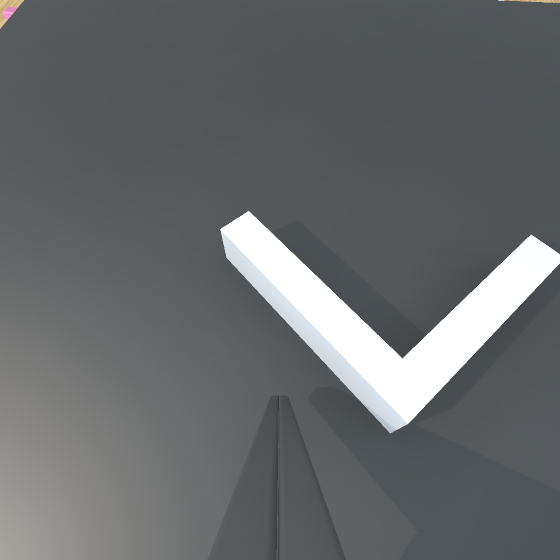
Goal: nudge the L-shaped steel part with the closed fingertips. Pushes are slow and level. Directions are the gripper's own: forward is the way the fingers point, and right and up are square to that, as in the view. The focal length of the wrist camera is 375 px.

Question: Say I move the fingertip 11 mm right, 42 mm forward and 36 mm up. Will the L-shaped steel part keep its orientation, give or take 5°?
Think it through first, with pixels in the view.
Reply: The push goes from (279, 399) to (303, 286).
In the view, it goes mostly up.
The center of mass is at (386, 314). Projected to the push's height, it's at (389, 310).
The push's line passes left of the center of mass.
Pushing up, left of the center of mass, turns it clockwise.
Answer: No

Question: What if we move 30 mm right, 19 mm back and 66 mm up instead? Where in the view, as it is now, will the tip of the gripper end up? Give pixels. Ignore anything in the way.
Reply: (373, 265)

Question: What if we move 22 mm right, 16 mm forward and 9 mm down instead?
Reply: (325, 394)

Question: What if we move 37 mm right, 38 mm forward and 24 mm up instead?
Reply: (353, 312)

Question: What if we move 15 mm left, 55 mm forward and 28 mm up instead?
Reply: (252, 291)
